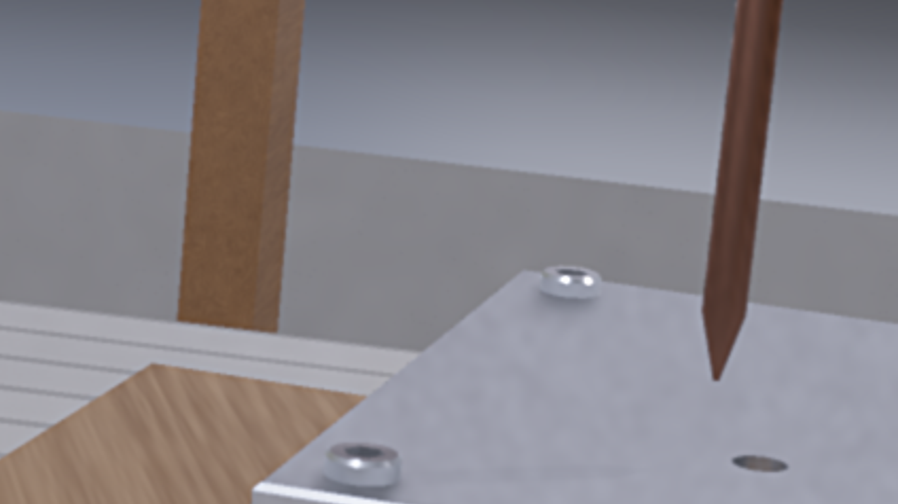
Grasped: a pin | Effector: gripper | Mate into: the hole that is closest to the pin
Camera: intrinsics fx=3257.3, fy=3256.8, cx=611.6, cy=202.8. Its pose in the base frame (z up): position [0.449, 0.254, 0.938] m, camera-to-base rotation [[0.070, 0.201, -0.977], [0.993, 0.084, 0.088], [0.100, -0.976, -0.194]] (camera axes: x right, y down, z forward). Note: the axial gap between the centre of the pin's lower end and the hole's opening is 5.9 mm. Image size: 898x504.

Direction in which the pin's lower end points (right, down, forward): [-0.11, 0.99, 0.10]

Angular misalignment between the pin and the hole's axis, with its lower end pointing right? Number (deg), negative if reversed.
0
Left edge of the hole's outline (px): [731, 460]
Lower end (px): [715, 381]

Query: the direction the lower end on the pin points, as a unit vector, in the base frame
[0.09, -0.02, -1.00]
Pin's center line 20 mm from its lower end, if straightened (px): [748, 86]
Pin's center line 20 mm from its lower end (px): [750, 83]
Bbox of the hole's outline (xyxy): [731, 455, 788, 472]
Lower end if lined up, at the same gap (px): [769, 379]

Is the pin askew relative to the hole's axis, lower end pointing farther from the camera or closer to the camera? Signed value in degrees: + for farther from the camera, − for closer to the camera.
-5

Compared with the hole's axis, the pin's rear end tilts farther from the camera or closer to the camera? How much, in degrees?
Farther, 5°

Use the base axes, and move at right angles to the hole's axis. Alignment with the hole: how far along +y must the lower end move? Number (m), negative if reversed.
+0.0038
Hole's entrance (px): [760, 463]

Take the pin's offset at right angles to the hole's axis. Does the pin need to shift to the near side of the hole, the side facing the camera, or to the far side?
far

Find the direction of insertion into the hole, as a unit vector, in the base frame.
[0.00, 0.00, -1.00]
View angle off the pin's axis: 81°
